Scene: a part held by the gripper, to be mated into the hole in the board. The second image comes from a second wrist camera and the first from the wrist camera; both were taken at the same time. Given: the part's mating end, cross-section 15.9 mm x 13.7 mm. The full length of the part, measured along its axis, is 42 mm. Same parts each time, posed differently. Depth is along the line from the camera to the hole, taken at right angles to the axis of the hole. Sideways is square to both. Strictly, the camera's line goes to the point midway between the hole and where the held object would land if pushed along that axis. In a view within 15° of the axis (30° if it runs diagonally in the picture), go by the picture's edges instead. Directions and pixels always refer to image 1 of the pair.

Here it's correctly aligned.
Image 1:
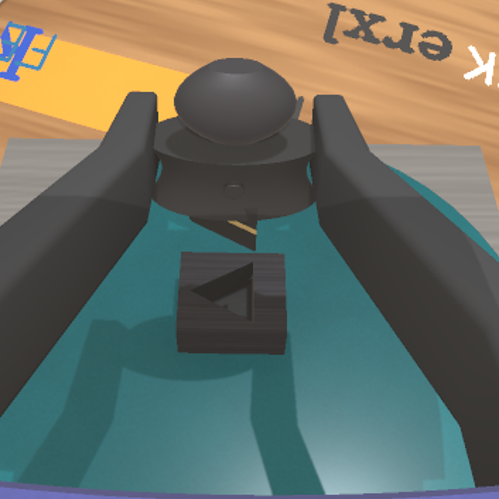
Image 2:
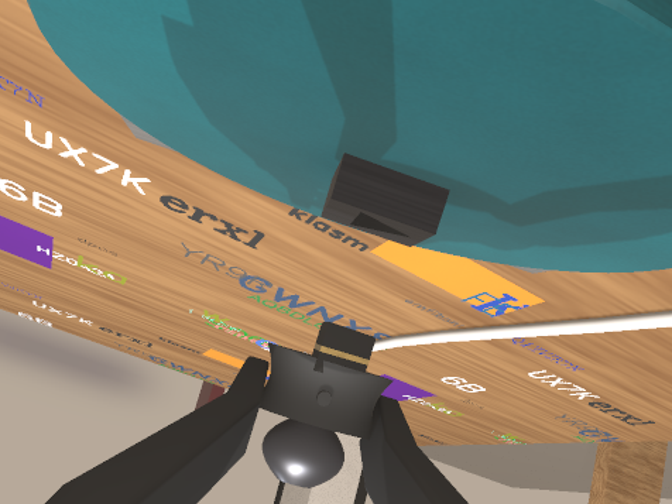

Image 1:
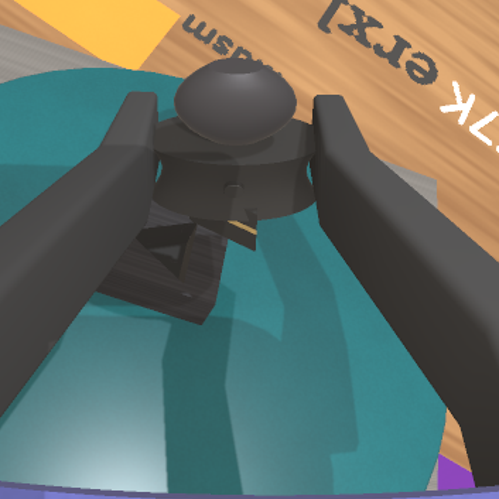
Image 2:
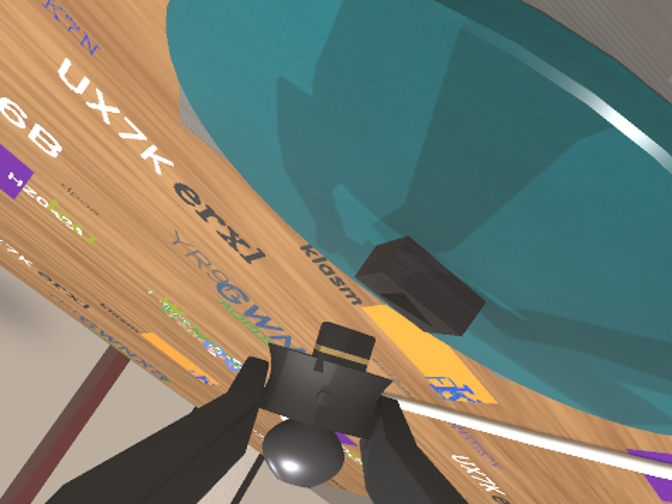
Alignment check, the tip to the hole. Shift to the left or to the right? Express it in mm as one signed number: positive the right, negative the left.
-10

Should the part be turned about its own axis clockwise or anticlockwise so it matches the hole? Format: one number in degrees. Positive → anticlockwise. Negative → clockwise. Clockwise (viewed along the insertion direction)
-8
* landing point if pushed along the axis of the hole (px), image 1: (213, 256)
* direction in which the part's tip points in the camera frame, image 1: [-0.01, 0.71, 0.71]

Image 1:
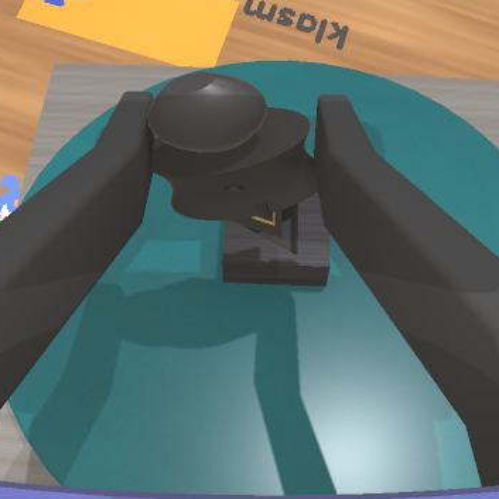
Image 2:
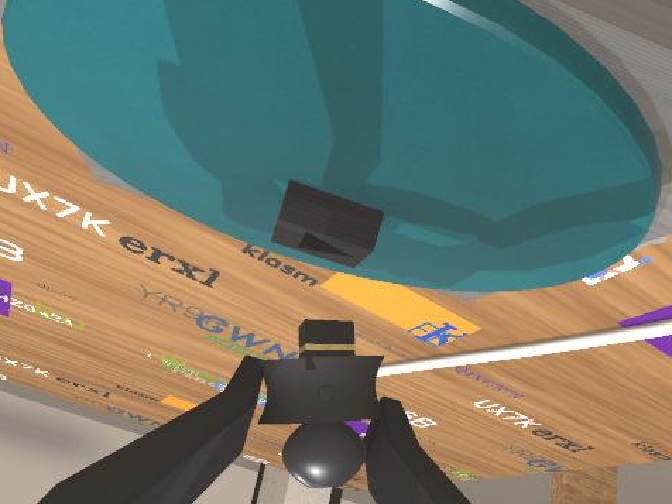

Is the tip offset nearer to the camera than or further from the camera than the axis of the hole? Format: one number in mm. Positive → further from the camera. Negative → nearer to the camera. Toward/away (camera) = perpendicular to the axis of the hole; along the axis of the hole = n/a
-10

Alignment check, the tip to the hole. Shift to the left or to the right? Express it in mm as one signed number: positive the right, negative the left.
4

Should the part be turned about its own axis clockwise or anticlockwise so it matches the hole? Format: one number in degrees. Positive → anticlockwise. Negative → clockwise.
-2
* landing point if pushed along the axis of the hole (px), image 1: (258, 260)
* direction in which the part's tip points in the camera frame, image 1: [0.32, 0.58, 0.75]
